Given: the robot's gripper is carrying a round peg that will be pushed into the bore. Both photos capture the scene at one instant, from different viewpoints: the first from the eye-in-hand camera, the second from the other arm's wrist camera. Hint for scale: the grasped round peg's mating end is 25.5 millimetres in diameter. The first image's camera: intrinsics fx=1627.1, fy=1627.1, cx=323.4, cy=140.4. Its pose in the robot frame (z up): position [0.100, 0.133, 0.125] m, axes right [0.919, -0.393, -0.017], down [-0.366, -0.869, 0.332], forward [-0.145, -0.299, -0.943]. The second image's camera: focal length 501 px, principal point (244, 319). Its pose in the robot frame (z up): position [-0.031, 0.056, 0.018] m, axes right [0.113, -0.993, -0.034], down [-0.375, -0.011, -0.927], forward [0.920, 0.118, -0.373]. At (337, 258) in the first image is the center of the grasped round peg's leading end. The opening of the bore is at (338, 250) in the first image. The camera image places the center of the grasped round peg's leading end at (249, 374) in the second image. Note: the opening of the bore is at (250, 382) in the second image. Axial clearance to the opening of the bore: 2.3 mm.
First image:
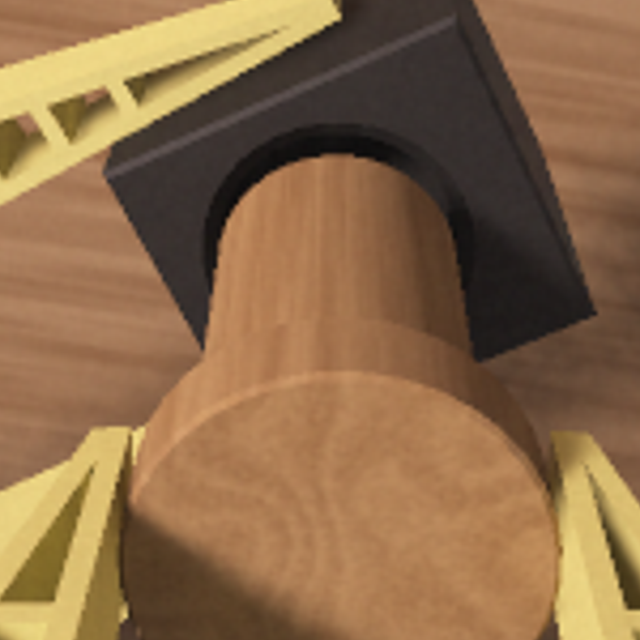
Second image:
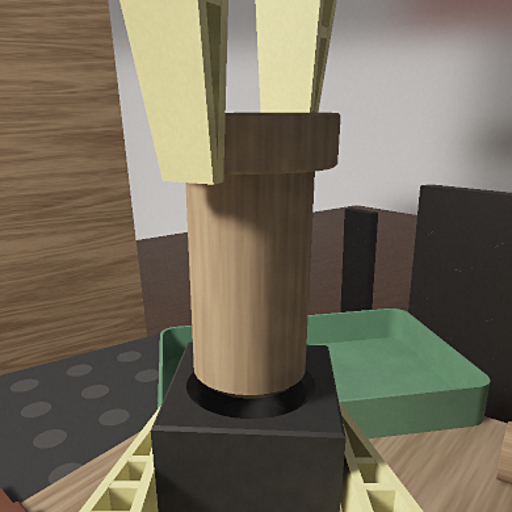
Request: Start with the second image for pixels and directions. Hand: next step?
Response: It's lined up and straight, so push it straight in.
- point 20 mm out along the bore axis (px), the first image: (339, 336)
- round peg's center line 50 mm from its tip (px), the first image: (339, 526)
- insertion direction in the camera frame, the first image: [0.00, -0.36, 0.93]
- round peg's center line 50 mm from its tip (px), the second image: (250, 146)
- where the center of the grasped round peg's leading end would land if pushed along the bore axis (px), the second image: (249, 383)
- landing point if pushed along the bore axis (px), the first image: (337, 249)
